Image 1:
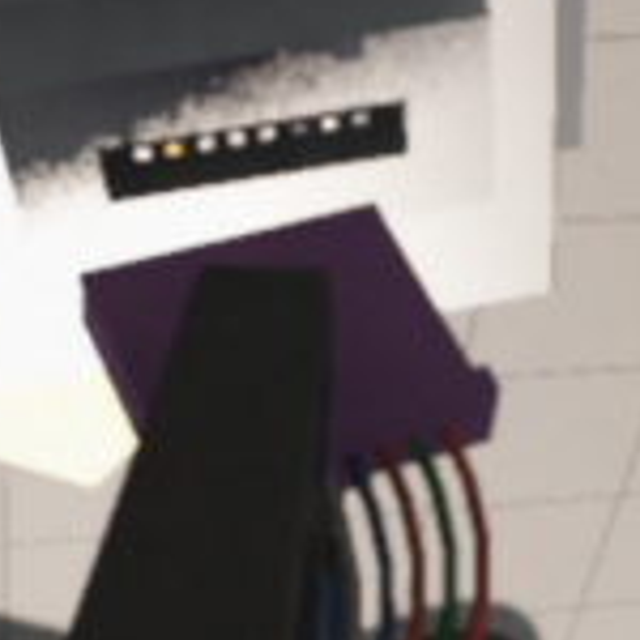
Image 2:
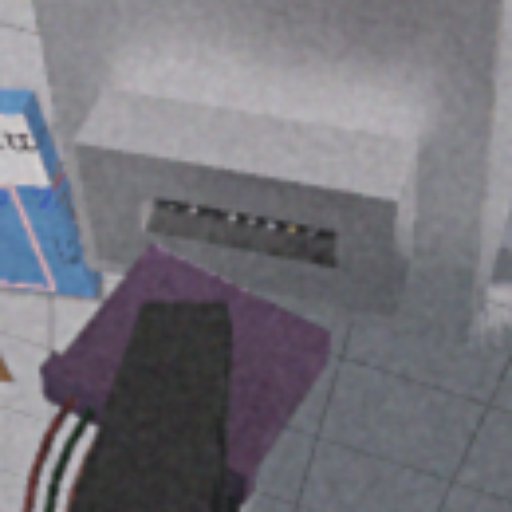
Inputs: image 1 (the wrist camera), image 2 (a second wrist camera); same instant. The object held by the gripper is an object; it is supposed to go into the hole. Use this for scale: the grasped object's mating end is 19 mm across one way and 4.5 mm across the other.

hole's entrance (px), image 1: (256, 152)
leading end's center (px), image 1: (227, 257)
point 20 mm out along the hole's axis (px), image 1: (310, 394)
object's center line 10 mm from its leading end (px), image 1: (289, 374)
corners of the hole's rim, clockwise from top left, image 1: (94, 148), (406, 97), (410, 155), (107, 206)
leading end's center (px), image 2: (240, 300)
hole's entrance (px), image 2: (236, 230)
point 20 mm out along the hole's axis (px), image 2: (165, 396)
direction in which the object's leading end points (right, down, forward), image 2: [0.45, -0.72, 0.52]
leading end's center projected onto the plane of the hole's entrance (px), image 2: (267, 235)
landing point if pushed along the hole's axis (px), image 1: (208, 161)
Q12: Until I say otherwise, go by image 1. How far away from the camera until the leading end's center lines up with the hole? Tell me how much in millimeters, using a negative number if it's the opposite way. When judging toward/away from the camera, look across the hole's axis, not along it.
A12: 0
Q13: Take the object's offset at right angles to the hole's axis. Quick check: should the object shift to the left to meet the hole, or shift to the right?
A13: It should shift to the right.
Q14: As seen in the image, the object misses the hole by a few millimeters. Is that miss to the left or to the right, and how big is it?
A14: To the left, 3 mm
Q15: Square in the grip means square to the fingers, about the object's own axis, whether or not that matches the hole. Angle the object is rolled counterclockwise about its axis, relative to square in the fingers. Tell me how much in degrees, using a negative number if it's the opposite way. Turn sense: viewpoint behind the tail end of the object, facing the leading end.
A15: -8
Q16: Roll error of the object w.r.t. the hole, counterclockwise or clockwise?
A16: clockwise
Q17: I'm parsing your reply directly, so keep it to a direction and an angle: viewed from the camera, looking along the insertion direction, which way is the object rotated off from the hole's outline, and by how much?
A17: clockwise 8°
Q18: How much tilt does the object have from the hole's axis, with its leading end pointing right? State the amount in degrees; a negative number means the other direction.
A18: -12
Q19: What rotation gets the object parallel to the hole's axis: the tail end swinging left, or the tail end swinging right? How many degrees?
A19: 12° left
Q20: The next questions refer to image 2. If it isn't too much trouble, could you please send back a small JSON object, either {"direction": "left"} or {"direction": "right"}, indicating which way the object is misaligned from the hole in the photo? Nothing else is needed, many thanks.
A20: {"direction": "right"}
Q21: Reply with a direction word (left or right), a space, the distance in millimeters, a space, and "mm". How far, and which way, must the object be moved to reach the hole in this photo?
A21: left 3 mm
